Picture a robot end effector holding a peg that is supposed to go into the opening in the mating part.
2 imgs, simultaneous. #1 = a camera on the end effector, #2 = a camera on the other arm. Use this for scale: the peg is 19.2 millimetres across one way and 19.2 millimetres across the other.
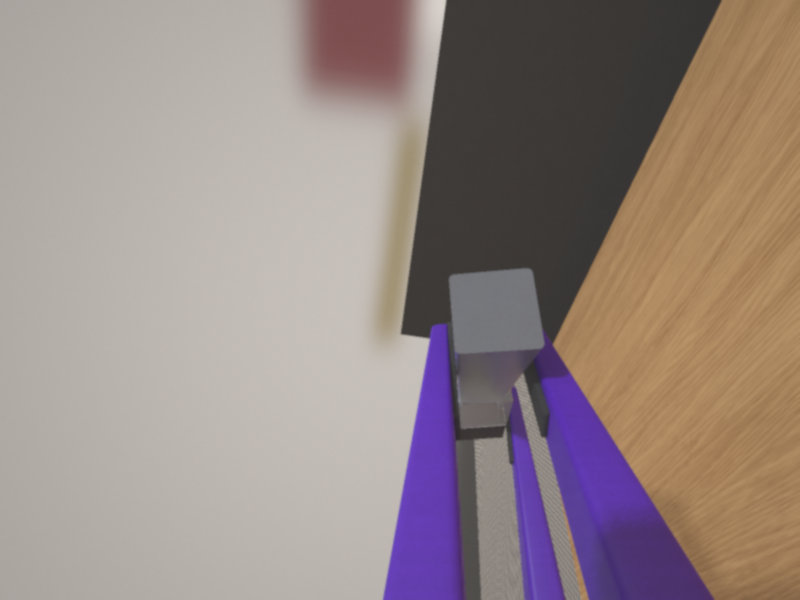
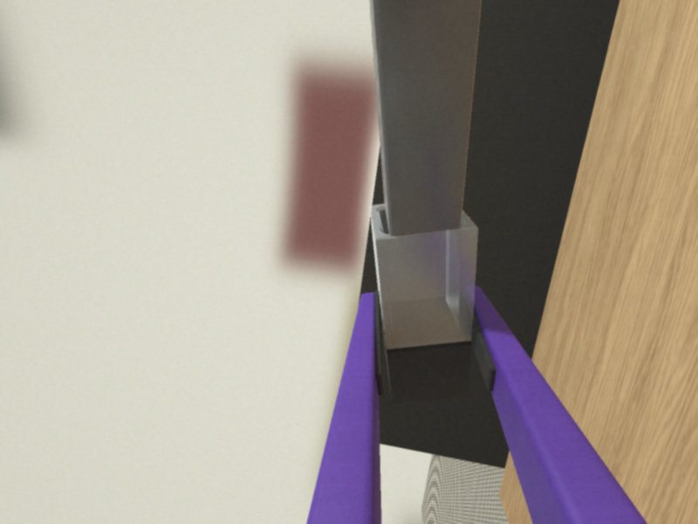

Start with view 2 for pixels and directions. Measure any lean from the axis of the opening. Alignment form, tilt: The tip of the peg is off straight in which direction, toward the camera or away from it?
The tip is off straight by 11° away from the camera.
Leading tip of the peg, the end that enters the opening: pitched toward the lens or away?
Away
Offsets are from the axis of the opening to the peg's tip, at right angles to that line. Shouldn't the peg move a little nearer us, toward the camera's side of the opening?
No
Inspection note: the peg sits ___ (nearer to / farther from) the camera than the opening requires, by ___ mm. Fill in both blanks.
Nearer to, 4.0 mm
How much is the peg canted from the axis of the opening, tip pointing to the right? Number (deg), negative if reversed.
-1
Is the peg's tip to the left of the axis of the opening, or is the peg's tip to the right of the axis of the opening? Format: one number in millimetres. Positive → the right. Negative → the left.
+0.8
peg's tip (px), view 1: (478, 381)
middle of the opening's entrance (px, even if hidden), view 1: (477, 374)
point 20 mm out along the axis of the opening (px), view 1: (477, 355)
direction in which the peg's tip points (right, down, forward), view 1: [0.14, 0.35, 0.92]
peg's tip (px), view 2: (419, 213)
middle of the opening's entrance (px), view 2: (417, 214)
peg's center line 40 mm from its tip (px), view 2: (419, 54)
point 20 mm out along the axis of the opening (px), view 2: (414, 146)
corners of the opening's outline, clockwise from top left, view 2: (378, 207), (444, 198), (464, 224), (384, 233)
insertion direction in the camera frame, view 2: [0.13, 0.87, 0.48]
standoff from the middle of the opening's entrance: 2.0 mm
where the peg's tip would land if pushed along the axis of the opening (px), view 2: (419, 219)
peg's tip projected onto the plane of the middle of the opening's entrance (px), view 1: (478, 382)
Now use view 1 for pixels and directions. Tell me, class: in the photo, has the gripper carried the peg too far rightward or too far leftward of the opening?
It has carried it too far rightward.
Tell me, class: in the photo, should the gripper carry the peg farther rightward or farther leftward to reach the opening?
It should carry it farther leftward.
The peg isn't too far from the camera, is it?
No, it isn't.
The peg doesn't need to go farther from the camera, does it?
Yes, it does.
